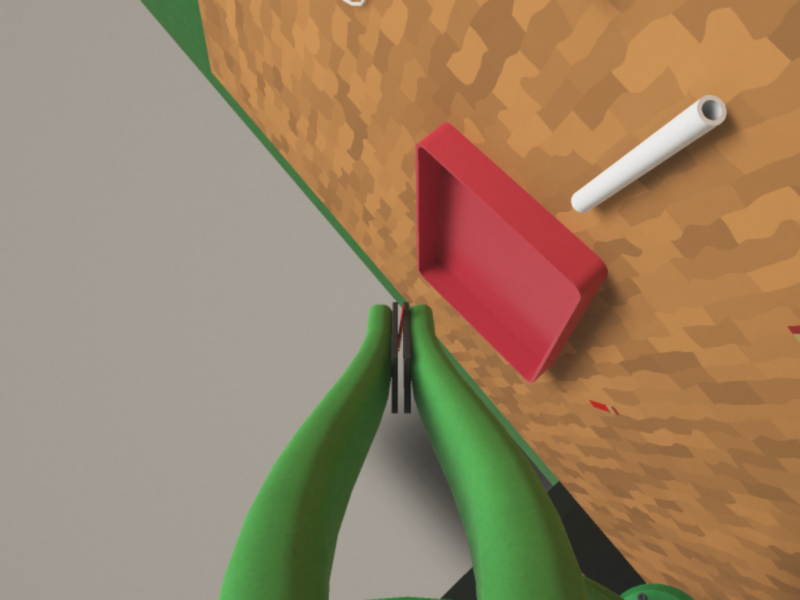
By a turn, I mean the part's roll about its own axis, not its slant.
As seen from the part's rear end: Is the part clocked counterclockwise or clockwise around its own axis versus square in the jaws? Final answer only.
Clockwise

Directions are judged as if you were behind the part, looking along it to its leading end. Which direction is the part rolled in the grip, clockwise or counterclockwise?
Clockwise
